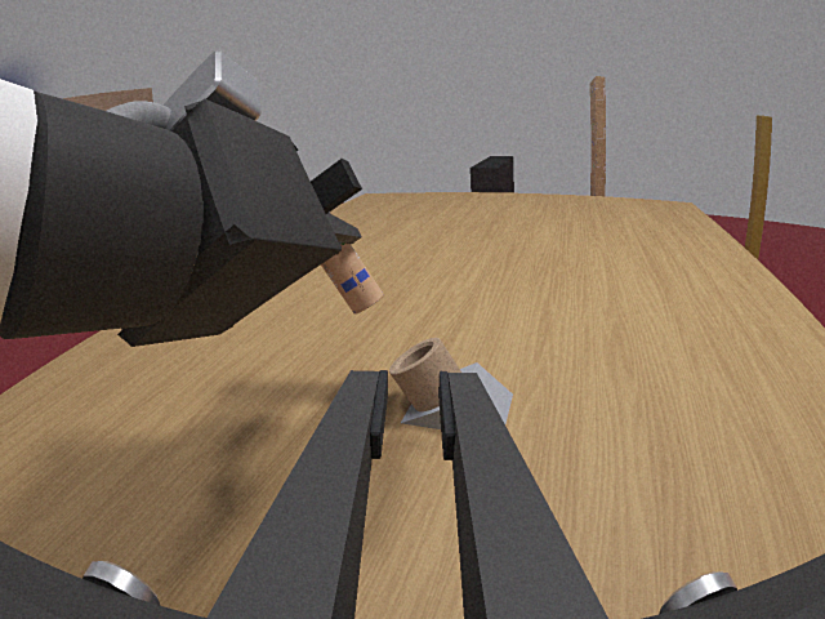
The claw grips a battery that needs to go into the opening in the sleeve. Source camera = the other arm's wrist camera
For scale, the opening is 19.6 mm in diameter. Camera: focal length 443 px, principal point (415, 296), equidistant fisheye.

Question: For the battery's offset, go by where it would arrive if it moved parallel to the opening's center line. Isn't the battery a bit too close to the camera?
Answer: No

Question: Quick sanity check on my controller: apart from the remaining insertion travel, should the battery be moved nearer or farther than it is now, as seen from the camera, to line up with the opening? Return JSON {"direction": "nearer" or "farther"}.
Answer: {"direction": "nearer"}

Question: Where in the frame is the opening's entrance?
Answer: (414, 355)

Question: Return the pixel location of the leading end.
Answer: (369, 304)

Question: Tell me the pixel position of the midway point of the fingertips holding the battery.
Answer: (336, 249)

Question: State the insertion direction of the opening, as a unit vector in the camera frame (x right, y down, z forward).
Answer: [0.54, 0.83, 0.18]

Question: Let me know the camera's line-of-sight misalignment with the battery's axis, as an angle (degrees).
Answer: 81.7°

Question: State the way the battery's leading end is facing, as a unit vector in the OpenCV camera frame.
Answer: [0.54, 0.82, 0.19]

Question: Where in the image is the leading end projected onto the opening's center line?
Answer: (379, 303)
